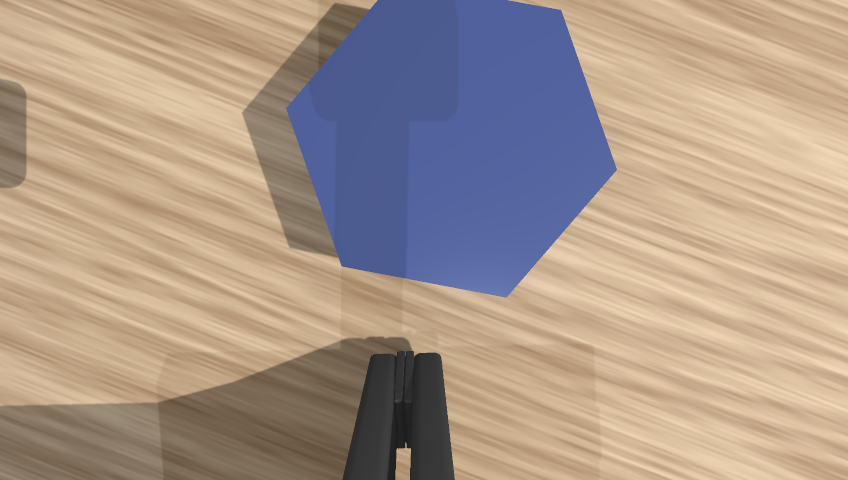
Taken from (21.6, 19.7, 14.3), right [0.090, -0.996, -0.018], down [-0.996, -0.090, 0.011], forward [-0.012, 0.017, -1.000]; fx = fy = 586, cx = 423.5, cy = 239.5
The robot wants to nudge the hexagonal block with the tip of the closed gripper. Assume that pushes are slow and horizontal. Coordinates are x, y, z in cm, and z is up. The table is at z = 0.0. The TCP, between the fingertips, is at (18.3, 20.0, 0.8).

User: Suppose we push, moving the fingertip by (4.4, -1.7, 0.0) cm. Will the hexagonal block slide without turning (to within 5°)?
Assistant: No

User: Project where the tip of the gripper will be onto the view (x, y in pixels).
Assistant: (498, 191)

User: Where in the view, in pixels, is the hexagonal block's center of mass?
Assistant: (449, 147)
